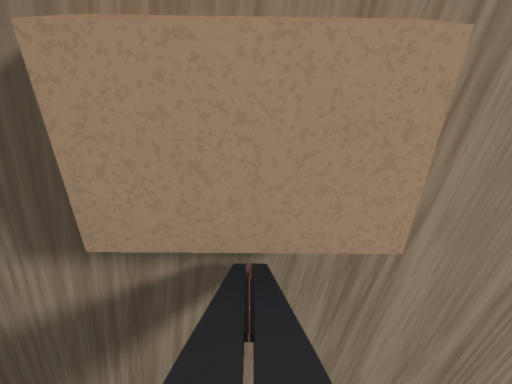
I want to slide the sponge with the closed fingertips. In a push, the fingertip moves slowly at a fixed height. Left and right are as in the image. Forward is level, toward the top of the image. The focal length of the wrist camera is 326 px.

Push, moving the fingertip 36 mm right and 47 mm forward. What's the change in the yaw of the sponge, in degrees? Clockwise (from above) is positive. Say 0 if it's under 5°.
-28
